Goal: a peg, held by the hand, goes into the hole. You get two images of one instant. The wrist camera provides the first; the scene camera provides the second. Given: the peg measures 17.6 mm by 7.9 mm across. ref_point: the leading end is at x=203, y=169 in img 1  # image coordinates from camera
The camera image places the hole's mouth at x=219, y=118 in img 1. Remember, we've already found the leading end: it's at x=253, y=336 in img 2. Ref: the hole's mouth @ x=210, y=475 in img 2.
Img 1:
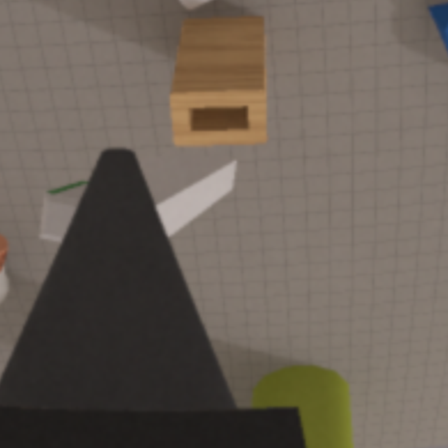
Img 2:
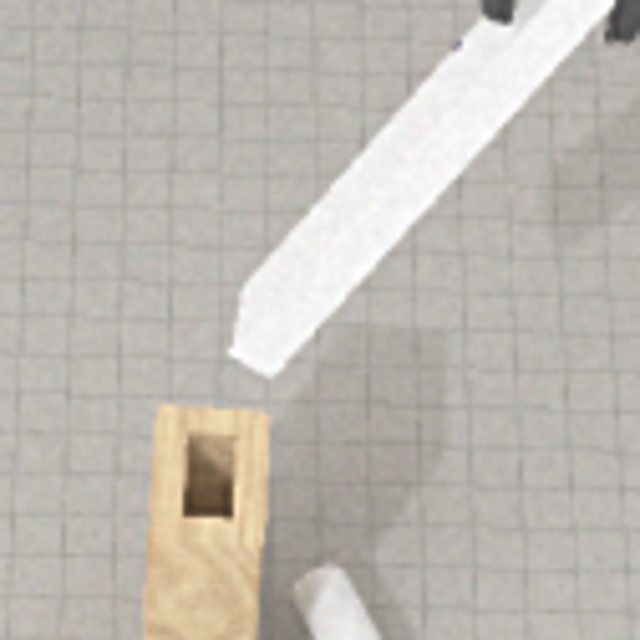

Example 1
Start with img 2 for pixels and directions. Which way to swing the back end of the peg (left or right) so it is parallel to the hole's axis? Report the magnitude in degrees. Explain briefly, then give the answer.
Leading end at x=253, y=336
50 mm back along its center line: x=426, y=143
If it were straight, that would be at x=269, y=128
The difference has a component of 159.9 px right
At about 6.32 px/mm, that's 159.9 / 6.32 = 25.3 mm
Its back end leans asin(25.3 / 50) = 30° that way, so its leading end points left
Final answer: 30° left

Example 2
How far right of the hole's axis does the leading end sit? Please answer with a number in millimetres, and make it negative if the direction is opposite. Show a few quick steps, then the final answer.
Leading end at x=253, y=336, hole at x=210, y=475
Gap along the axis ≈ 34.5 mm
Pushed straight in, it lands at x=243, y=466
Its miss has a component of 32.9 px right
Scale that way ≈ 5.74 px/mm
Offset = 32.9 / 5.74 = 5.7 mm
Final answer: 5.7

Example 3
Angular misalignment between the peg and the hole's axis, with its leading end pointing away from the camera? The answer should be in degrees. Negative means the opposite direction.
-8

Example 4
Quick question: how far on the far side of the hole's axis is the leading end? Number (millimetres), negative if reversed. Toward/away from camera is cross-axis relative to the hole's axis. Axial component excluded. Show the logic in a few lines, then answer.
Img 2: leading end at x=253, y=336, hole at x=210, y=475
Img 1: leading end at x=203, y=169, hole at x=219, y=118
Let g be the gap along the axis, d the offset away from img 2's camera, and s the offset to the right in img 2
s ≈ 5.7 mm
In img 2 it looks 23.4 mm out along the axis: 0.62 g + 0.78 d - 0.01 s = 23.4
In img 1 it looks -3.1 mm across the axis (right is positive): -0.99 d - 0.11 s = -3.1
Solving: g = 34.7 mm, d = 2.5 mm
Final answer: 2.5

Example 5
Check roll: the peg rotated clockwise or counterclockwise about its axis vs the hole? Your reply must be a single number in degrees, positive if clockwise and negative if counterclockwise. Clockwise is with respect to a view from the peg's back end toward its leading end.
7

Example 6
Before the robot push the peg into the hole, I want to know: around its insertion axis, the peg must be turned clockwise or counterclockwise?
Counterclockwise
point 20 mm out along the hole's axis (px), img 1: x=216, y=155
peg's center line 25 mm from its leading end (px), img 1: x=183, y=179
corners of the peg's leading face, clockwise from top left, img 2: x=244, y=299, x=272, y=315, x=262, y=374, x=234, y=357
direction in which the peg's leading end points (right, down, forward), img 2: [-0.55, 0.55, 0.63]
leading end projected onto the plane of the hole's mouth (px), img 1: x=210, y=103
